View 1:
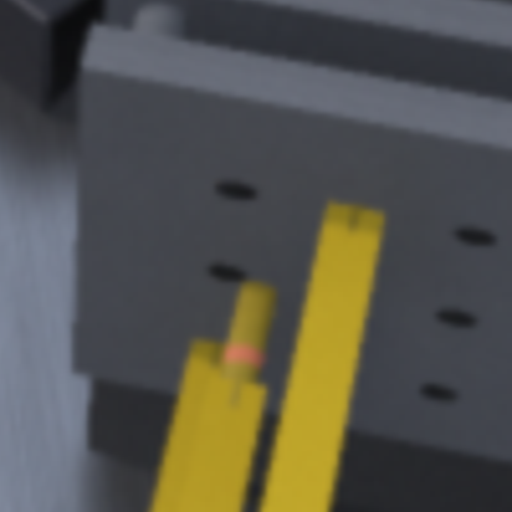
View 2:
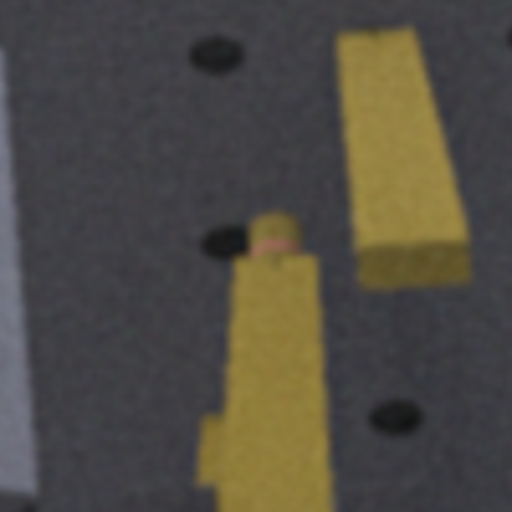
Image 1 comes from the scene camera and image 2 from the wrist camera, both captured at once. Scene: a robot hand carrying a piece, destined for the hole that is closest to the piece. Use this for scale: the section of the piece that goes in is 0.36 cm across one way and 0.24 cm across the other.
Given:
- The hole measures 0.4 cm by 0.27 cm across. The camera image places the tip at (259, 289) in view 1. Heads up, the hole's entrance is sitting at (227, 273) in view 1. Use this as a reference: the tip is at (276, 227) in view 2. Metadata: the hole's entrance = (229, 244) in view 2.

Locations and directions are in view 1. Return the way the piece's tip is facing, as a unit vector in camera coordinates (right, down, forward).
[0.22, -0.78, 0.58]
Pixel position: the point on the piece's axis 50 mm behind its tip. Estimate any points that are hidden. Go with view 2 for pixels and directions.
(276, 474)
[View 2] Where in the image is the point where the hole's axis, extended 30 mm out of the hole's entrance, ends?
(221, 375)
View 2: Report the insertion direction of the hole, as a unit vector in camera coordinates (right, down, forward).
[0.00, -0.19, 0.98]
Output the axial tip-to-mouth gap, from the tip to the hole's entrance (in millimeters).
2.1 mm
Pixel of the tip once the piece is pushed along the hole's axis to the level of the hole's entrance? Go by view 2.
(276, 219)
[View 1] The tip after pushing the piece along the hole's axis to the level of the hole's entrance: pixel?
(263, 271)
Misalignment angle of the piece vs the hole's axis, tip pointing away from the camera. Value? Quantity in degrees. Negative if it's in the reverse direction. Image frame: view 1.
0
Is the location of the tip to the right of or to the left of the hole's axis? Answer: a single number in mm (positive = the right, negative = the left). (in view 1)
3.4
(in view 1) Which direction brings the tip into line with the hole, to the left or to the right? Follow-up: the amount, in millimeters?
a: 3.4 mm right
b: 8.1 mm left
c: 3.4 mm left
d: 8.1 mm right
c
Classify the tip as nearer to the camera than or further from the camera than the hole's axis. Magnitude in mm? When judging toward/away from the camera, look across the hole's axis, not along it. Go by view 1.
Nearer, 1.8 mm
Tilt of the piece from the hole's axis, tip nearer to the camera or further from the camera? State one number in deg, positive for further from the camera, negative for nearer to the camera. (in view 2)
0
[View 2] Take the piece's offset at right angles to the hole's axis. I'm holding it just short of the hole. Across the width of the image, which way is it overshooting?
To the right.
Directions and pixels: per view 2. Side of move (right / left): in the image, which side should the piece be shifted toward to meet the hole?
Left
